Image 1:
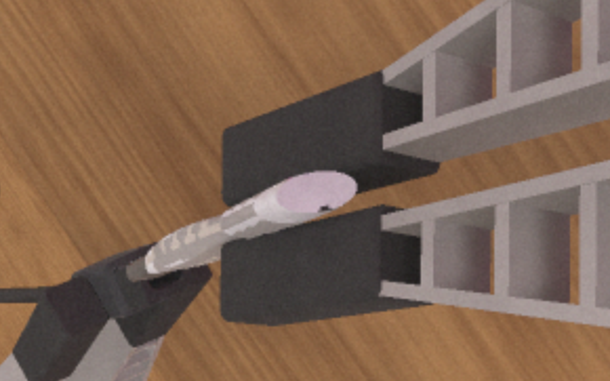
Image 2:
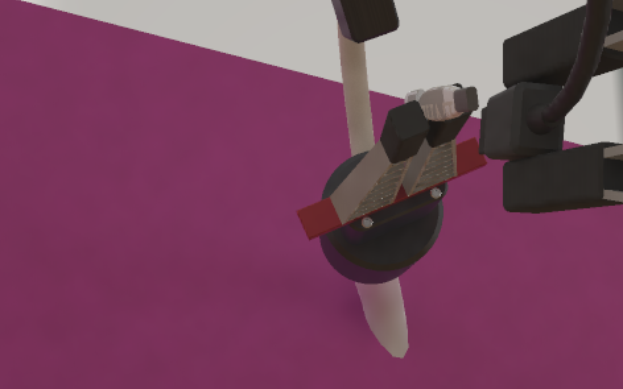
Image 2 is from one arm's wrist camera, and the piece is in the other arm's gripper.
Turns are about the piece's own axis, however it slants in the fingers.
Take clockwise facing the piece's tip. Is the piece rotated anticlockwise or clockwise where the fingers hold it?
Clockwise
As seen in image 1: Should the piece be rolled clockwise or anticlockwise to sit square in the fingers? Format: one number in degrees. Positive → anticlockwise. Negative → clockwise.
-12
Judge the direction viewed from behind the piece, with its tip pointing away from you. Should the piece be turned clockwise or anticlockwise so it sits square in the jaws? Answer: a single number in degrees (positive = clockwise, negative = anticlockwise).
12
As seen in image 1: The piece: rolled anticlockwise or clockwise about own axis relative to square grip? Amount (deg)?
12° anticlockwise
